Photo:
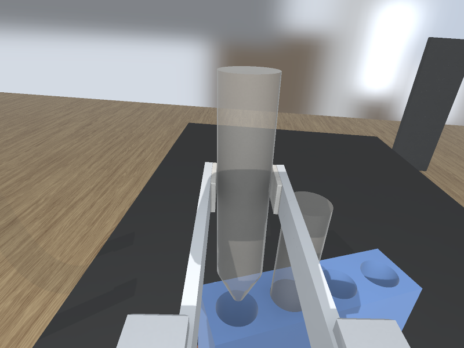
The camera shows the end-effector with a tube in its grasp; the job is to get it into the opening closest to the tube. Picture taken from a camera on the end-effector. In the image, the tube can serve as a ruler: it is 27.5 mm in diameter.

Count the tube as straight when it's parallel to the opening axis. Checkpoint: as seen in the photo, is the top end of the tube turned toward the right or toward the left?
left

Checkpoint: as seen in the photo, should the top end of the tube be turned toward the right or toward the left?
right

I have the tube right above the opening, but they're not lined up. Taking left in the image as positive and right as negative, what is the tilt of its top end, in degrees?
1.9°

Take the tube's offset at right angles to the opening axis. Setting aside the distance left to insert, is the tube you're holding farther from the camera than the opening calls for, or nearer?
Nearer

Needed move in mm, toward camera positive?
-1.4 mm
